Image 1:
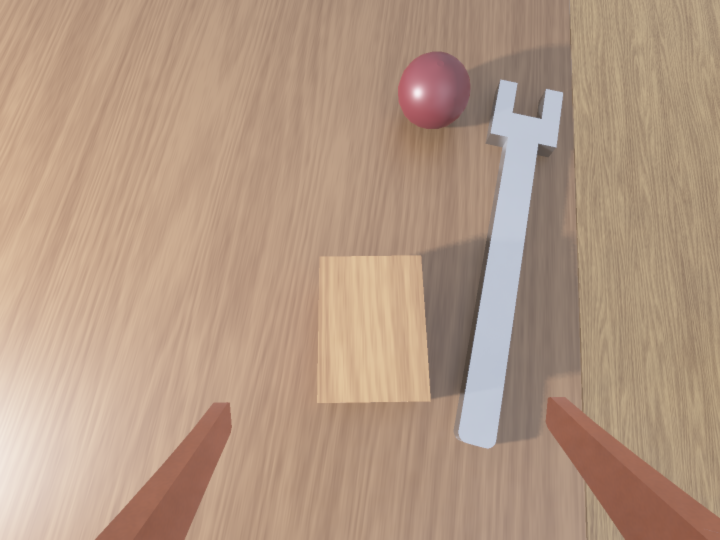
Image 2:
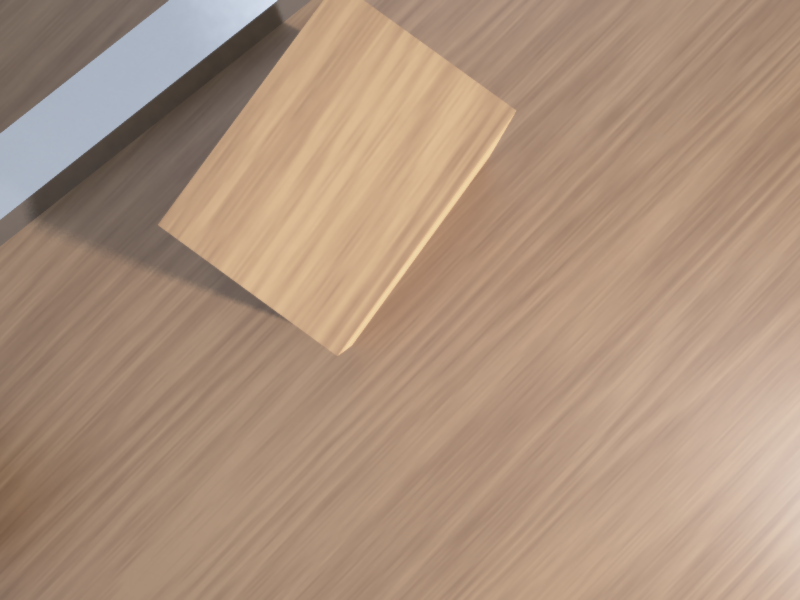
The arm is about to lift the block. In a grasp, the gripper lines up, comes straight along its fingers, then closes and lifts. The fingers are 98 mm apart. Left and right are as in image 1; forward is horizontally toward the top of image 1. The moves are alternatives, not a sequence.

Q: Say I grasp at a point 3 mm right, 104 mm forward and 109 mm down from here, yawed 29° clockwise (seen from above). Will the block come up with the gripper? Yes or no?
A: No

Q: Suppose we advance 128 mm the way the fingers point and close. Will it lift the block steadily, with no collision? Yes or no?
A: Yes

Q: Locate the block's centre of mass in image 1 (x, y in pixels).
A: (370, 331)

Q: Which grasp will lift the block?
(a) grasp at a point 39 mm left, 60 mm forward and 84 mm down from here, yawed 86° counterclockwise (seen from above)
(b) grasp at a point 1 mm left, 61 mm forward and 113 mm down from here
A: (b)

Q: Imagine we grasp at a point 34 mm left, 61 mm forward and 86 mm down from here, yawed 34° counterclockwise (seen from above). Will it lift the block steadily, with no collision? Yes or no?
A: No

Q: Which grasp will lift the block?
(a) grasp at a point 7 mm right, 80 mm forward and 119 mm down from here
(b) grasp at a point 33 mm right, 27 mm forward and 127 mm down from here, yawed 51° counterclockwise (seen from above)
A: (a)
